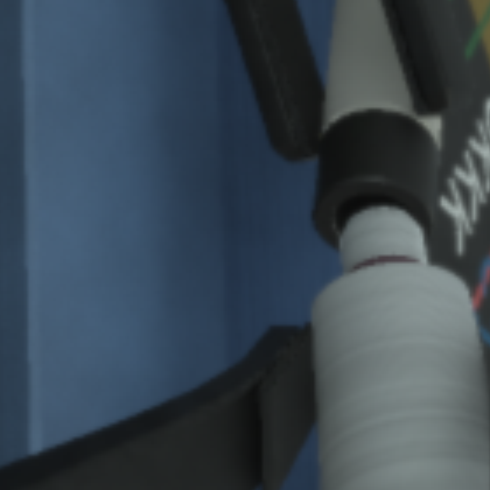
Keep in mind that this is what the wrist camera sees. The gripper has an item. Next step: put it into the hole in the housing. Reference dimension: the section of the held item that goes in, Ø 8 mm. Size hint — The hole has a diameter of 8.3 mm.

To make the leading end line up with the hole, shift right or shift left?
left

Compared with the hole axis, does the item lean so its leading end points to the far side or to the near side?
near side

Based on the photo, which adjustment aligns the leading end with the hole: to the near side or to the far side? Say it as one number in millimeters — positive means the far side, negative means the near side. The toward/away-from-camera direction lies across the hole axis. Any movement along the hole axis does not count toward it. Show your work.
Leading end at (379, 227), hole at (373, 222)
Gap along the axis ≈ 9.5 mm
Pushed straight in, it lands at (384, 157)
Its miss has a component of 65.8 px to the near side
Scale that way ≈ 6.81 px/mm
Offset = 65.8 / 6.81 = 9.7 mm
Answer: 9.7
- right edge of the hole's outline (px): (412, 226)
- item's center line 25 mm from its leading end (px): (411, 454)
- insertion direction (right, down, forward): [0.00, -0.79, 0.61]
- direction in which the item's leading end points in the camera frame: [-0.16, -0.86, 0.49]
